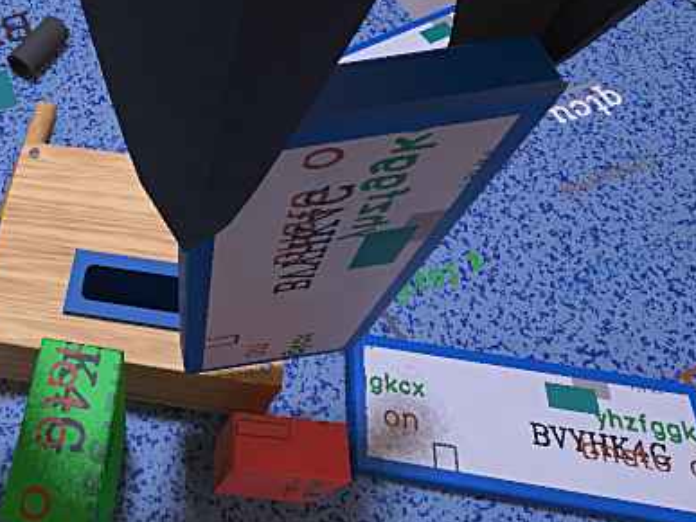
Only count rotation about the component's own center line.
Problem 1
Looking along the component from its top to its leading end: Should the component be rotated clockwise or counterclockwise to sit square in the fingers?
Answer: Counterclockwise
